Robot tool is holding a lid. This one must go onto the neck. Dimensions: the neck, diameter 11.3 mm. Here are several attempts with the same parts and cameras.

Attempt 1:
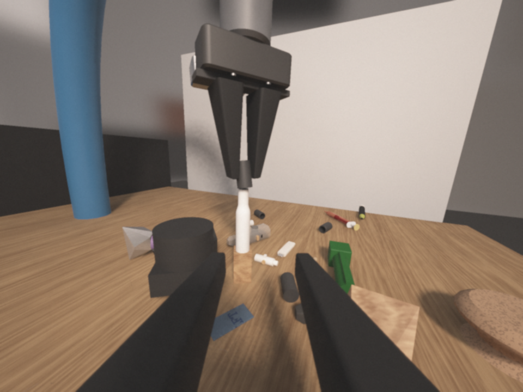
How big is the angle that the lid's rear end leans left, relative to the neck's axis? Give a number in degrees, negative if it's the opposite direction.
7
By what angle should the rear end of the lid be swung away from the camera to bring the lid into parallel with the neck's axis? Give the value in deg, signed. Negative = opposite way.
-8
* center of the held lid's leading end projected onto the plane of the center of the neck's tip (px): (245,189)
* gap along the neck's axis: 1.9 mm

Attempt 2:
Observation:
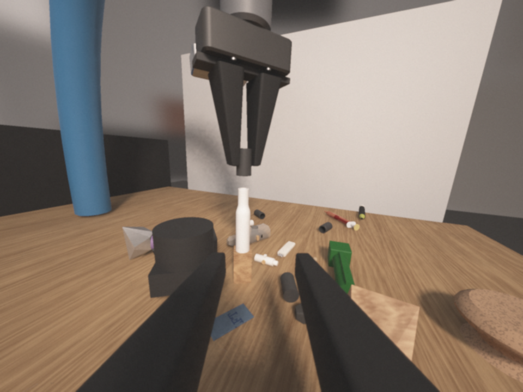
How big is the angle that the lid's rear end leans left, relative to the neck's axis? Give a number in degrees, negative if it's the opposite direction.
0
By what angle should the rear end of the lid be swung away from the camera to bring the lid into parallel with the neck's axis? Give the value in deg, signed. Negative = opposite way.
0
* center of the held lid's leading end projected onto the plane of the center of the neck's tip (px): (243,188)
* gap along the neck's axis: 14.4 mm

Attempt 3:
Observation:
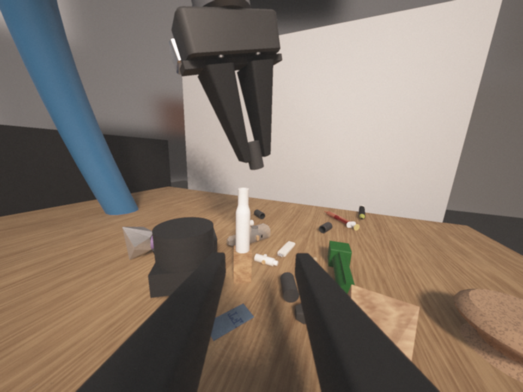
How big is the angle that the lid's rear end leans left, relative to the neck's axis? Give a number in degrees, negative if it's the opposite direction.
14
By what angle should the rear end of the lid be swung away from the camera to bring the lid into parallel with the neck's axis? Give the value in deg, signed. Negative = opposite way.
11
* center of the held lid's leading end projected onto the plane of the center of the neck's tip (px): (256,187)
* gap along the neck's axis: 22.2 mm

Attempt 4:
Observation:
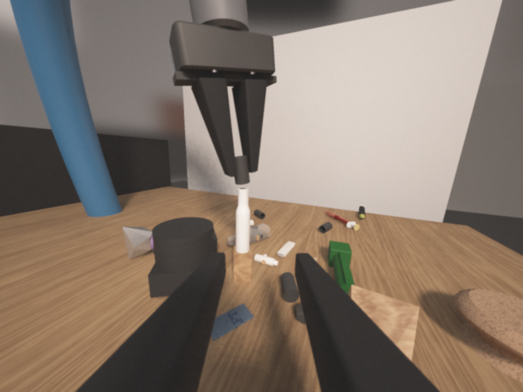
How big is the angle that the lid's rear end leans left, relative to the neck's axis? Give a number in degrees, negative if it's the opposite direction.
8
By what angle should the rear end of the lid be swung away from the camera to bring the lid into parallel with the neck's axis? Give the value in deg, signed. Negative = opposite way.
6
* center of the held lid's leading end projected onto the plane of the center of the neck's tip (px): (242,188)
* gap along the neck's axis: 6.1 mm

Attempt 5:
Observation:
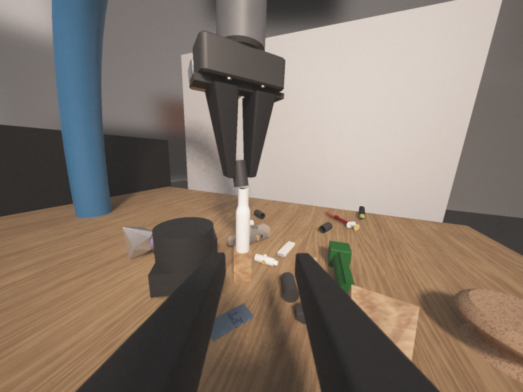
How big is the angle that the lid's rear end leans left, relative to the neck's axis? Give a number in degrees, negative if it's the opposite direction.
8
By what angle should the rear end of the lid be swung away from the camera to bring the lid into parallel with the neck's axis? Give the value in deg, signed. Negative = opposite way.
-9
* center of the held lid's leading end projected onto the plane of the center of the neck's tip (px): (241,187)
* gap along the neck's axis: 1.8 mm

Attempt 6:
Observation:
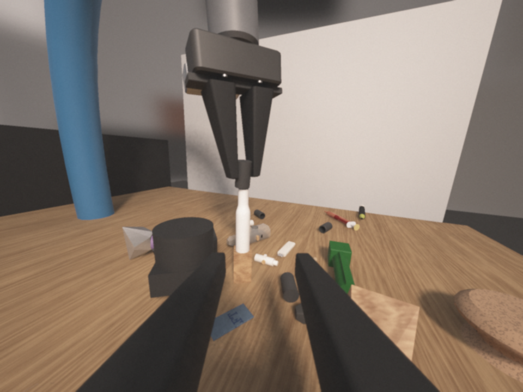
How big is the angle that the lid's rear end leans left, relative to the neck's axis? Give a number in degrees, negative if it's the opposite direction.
-3
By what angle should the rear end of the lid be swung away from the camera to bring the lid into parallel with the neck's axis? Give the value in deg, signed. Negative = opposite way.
8
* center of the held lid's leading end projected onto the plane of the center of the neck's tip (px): (242,188)
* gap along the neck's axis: 2.2 mm

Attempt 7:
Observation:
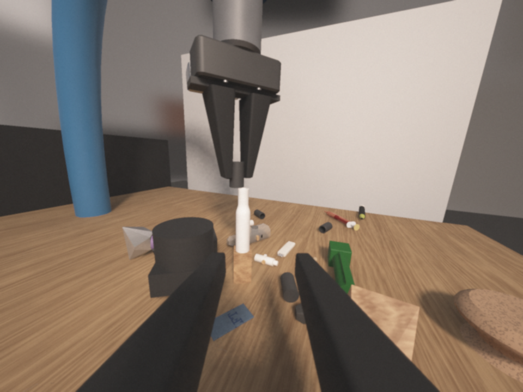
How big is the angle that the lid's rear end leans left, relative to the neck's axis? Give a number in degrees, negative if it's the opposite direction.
0
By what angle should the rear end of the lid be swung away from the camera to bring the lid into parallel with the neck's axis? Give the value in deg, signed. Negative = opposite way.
0
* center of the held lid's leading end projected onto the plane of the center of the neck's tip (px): (236,187)
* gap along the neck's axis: 0.2 mm

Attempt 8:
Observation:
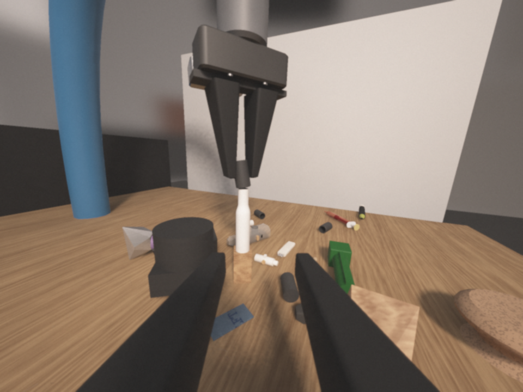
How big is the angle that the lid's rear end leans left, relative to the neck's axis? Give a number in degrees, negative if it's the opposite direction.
10
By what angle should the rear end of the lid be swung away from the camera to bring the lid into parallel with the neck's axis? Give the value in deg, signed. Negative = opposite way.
0
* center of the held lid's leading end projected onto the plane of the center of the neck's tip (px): (243,188)
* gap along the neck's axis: 2.2 mm
